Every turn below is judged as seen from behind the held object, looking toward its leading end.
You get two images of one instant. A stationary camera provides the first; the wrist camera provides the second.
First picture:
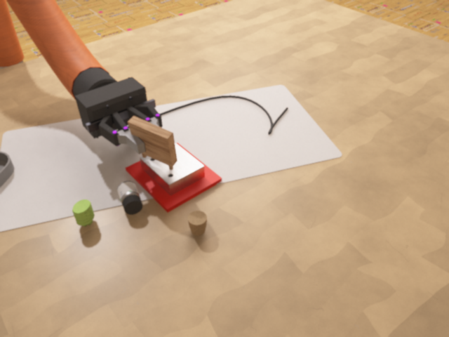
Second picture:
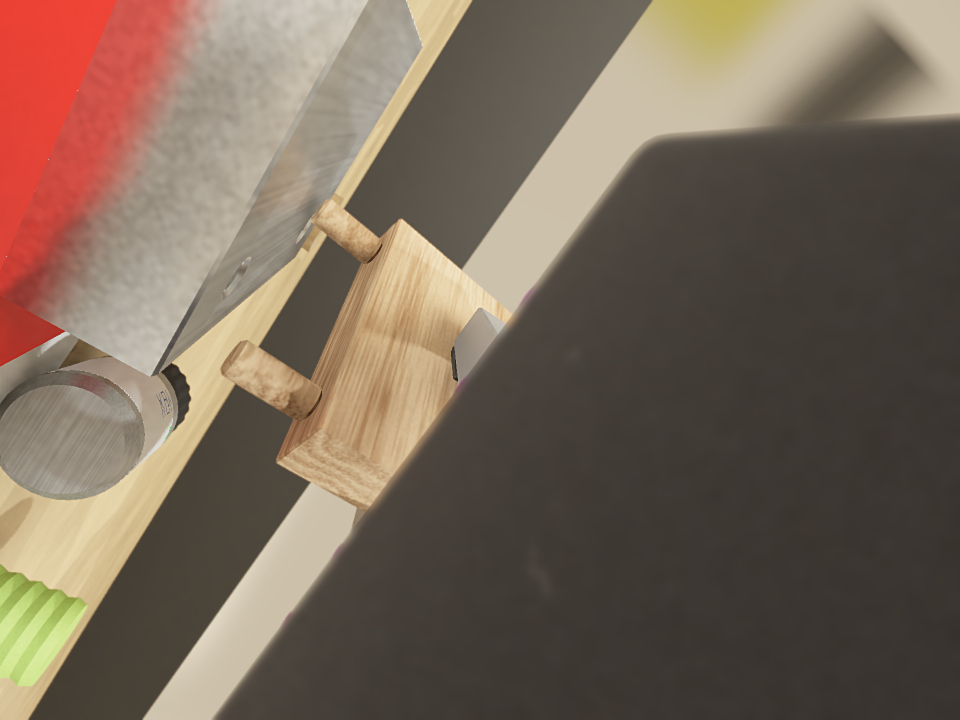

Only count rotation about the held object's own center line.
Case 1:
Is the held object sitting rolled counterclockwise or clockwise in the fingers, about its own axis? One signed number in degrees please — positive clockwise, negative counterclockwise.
-24
